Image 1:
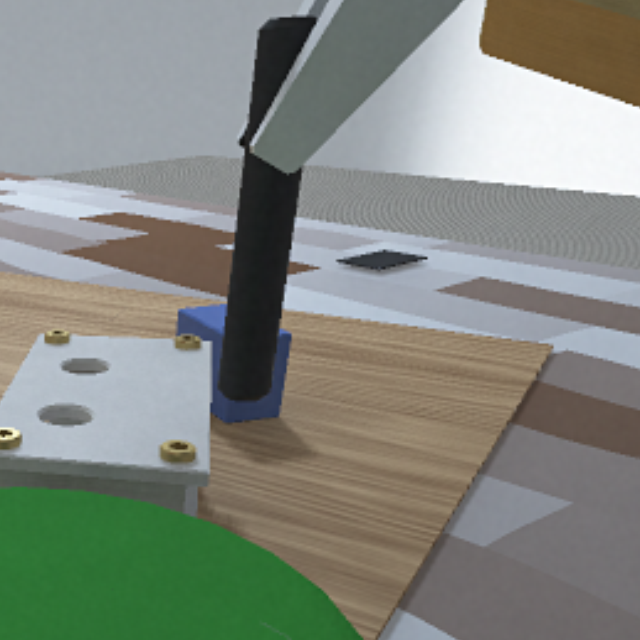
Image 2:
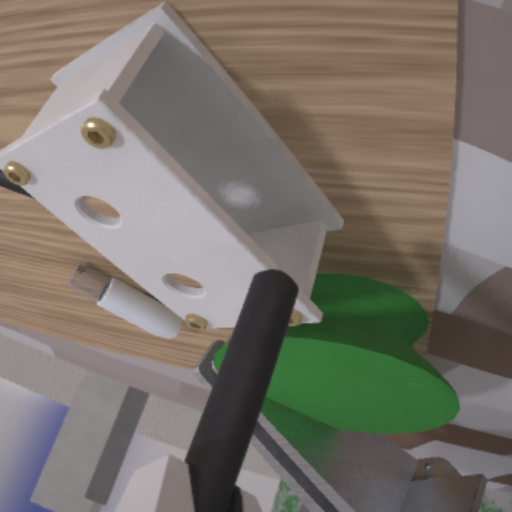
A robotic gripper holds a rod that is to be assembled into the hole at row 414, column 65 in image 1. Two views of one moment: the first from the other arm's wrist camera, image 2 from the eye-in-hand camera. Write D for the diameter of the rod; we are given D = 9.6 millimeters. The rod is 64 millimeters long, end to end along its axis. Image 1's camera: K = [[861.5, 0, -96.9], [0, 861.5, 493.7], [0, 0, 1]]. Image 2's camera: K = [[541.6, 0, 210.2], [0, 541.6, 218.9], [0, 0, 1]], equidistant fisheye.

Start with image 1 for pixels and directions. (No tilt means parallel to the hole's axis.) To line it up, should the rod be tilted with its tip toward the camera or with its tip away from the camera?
Tilt it 2.2° with its tip away from the camera.
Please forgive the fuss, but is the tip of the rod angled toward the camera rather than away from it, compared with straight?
Yes
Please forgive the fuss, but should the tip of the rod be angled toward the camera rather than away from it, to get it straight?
No
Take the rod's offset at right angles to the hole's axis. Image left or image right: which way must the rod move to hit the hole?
Image left
